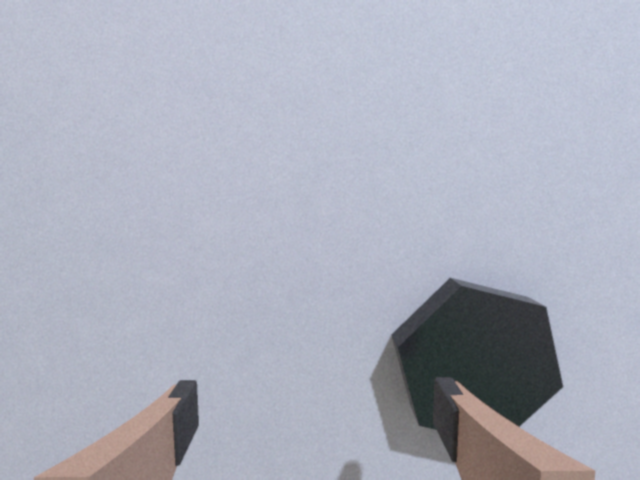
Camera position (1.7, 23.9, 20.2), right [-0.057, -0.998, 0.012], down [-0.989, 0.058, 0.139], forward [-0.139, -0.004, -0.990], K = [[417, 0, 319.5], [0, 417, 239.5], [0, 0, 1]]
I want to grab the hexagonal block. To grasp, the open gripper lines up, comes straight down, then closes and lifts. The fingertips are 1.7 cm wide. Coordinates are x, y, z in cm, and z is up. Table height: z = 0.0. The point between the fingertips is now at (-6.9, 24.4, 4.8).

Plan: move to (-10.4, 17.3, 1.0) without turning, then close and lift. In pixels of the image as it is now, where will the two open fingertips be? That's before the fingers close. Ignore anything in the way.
(368, 419) and (553, 417)

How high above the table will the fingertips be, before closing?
1.0 cm

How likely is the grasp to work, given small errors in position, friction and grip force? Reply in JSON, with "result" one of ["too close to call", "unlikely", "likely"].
{"result": "too close to call"}
